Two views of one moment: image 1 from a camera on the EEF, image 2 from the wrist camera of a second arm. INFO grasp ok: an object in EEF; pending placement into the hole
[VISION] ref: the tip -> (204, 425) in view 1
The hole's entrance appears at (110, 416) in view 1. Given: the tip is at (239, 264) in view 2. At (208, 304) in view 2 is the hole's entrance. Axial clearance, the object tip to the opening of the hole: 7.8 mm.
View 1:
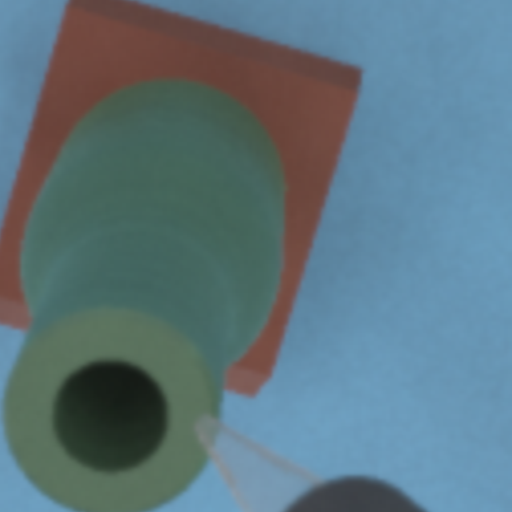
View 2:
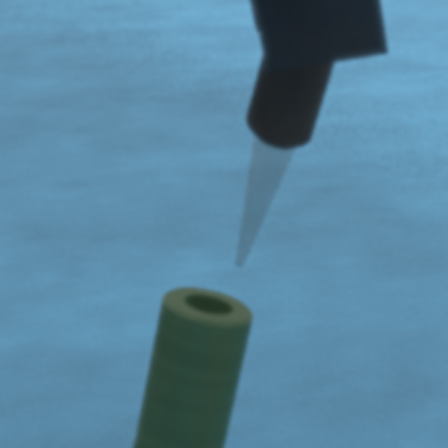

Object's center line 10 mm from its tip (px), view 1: (268, 487)
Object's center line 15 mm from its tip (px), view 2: (268, 165)
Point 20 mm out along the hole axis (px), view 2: (240, 151)
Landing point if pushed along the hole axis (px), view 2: (226, 323)
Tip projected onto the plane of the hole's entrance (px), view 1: (211, 378)
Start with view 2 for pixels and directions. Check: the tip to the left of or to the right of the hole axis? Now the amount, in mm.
Right, 2.6 mm
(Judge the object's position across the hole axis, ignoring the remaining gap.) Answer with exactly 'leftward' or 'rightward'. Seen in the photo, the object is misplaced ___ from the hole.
rightward
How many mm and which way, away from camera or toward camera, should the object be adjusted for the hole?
4.9 mm away from the camera.
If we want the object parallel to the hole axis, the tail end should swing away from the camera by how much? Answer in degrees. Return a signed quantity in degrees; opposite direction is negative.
19
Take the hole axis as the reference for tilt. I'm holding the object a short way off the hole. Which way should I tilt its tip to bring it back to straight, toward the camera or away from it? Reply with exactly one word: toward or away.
toward
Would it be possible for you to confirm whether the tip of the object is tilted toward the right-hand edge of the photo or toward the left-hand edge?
It is tilted toward the left-hand edge.
